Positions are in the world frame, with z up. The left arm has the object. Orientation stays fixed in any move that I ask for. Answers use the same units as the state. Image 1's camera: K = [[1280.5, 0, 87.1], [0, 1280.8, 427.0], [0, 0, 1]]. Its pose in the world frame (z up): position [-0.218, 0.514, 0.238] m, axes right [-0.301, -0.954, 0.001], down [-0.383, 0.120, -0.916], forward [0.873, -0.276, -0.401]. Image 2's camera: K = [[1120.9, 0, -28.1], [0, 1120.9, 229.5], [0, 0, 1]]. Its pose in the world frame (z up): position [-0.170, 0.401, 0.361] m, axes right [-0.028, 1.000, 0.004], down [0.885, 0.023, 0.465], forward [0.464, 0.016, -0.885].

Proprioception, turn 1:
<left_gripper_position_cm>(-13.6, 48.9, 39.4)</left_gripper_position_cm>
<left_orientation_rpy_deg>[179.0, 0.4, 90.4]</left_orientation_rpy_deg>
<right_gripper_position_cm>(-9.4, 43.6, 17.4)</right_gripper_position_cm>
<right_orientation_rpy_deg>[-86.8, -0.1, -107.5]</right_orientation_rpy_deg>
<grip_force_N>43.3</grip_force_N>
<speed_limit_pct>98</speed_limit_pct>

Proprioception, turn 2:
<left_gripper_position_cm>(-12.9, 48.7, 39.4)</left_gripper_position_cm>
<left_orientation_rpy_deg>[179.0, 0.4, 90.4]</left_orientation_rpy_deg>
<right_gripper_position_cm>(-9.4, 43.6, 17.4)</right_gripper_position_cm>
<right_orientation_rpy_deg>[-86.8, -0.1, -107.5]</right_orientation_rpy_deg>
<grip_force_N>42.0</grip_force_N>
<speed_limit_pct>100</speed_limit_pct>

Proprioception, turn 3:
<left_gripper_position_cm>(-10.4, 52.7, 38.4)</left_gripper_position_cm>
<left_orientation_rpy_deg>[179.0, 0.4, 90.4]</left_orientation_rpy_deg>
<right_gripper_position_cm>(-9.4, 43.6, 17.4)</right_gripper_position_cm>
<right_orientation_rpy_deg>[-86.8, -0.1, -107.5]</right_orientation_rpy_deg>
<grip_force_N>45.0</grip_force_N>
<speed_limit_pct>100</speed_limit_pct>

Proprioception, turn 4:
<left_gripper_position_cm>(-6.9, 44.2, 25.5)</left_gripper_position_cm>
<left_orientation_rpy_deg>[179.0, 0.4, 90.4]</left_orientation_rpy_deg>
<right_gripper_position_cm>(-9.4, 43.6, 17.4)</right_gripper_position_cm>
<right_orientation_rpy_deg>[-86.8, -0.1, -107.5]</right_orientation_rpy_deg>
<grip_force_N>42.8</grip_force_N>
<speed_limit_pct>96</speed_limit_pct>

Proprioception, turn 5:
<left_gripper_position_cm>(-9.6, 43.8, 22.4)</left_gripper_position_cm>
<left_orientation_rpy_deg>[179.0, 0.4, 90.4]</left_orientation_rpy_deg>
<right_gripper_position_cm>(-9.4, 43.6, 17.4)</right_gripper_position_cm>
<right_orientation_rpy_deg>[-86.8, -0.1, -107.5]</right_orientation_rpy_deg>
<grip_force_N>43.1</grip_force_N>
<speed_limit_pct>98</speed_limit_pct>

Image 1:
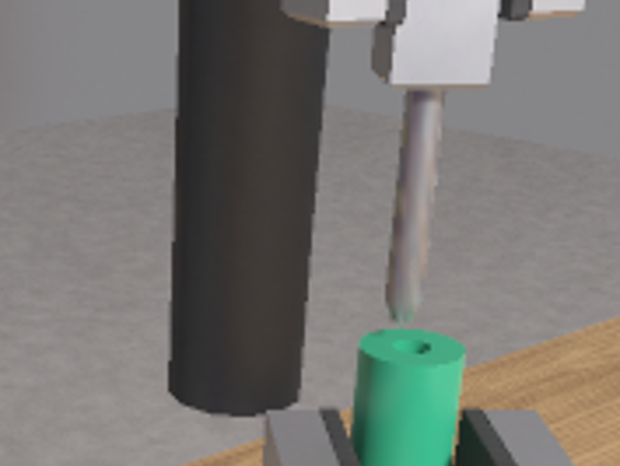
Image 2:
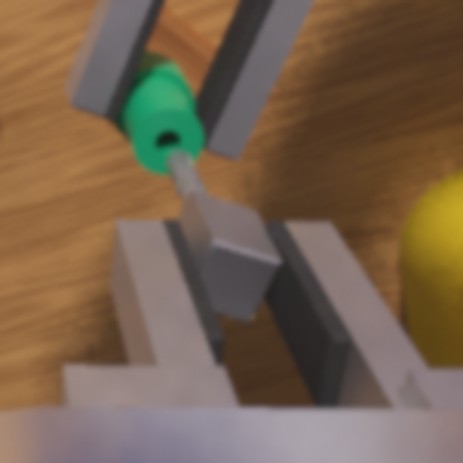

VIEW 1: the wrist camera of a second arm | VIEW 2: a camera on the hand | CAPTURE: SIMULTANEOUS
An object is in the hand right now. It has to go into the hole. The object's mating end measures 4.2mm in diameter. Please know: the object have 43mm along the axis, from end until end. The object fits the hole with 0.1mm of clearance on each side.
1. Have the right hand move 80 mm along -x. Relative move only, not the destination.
(-8.0, 0.0, 0.0)

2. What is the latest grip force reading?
43.1 N
